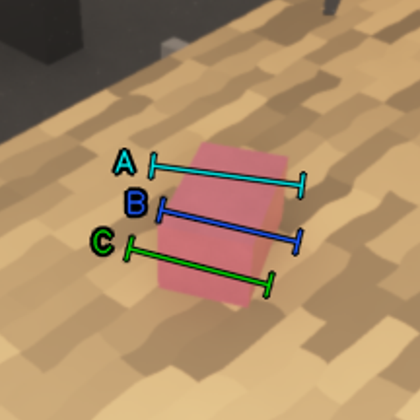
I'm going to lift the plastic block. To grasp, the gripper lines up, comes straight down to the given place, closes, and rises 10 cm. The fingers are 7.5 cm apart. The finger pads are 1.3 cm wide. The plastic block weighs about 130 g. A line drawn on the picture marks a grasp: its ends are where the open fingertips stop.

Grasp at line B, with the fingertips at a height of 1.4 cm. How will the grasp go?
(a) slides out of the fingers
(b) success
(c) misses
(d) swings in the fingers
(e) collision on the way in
b
